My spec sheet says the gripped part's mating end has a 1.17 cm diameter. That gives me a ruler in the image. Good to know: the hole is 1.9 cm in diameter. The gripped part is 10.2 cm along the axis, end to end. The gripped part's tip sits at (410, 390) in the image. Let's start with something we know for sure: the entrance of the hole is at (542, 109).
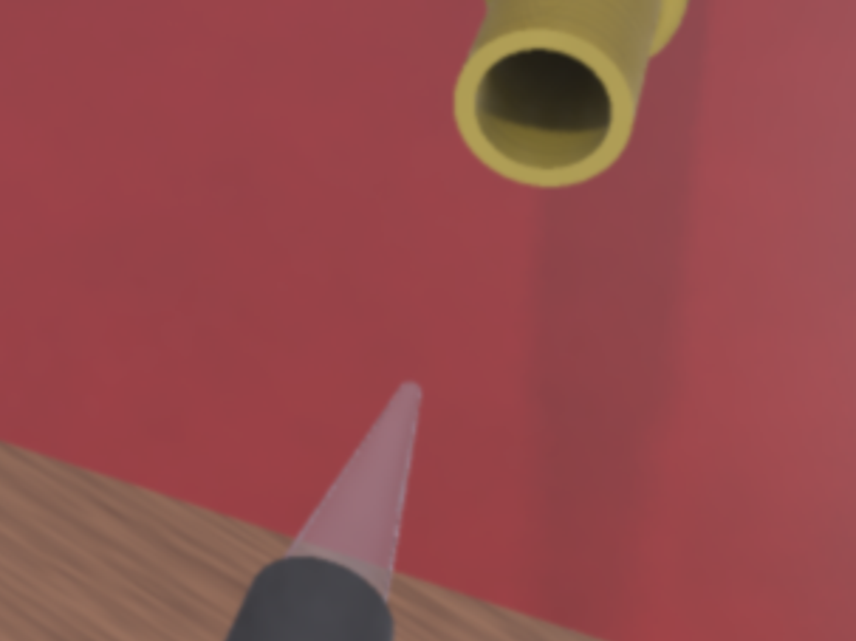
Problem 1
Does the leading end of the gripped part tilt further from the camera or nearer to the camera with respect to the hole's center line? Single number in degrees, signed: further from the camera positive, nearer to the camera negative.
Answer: 1

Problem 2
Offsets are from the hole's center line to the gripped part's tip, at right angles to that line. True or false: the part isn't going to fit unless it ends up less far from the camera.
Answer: True
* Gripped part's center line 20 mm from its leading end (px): (365, 502)
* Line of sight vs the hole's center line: 29°
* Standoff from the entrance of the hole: 62.6 mm
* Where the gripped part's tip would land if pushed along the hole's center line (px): (507, 125)
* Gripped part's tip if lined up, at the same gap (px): (453, 375)
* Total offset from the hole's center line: 5.6 mm
